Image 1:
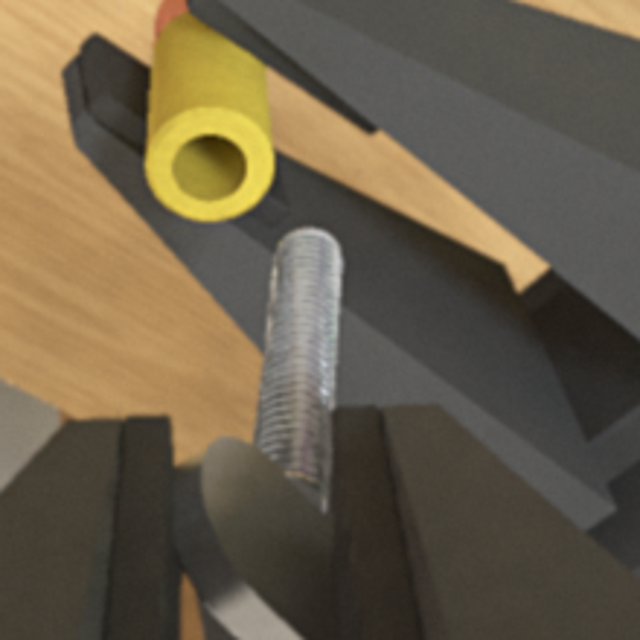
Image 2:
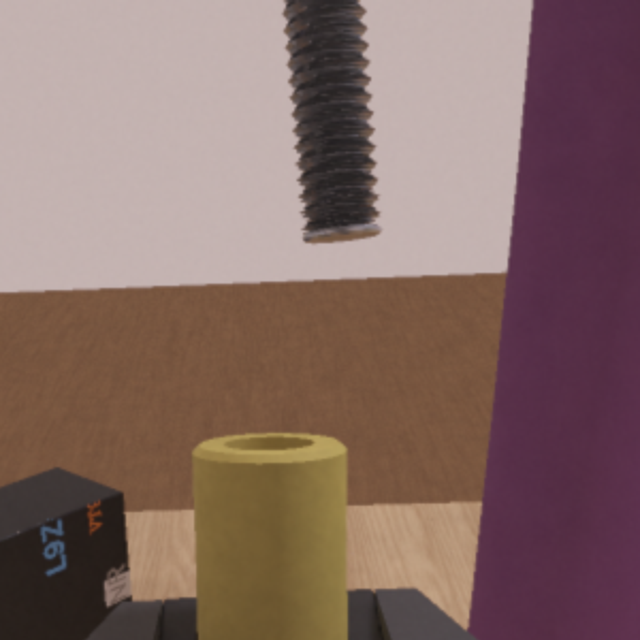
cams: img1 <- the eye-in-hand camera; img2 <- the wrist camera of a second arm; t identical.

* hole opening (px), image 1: [209, 168]
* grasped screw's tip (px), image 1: [308, 255]
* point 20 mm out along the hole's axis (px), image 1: [211, 338]
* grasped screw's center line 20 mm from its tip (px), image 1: [289, 463]
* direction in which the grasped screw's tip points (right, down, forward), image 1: [0.15, -0.55, 0.82]
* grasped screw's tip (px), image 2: [342, 238]
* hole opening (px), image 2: [269, 443]
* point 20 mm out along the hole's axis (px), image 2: [262, 54]
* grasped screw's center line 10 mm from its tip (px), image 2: [325, 23]
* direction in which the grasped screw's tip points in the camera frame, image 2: [0.10, 0.99, 0.13]
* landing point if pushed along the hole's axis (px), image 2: [343, 455]
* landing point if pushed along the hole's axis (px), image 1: [299, 171]

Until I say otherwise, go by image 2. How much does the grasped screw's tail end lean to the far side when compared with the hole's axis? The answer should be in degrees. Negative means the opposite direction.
4.2

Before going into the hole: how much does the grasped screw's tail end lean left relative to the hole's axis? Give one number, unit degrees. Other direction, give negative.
4.3

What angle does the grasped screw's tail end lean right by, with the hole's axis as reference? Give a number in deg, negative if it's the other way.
-4.3

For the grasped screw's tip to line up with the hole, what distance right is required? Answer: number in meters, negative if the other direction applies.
-0.0039

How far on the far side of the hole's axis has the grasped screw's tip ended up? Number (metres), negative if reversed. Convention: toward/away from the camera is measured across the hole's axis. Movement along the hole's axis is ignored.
-0.0044

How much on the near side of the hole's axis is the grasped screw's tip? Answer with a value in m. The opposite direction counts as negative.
0.0044

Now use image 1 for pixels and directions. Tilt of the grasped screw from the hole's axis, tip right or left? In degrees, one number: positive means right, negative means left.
6.0

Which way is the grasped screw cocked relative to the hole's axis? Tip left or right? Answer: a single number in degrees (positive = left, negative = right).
-6.0
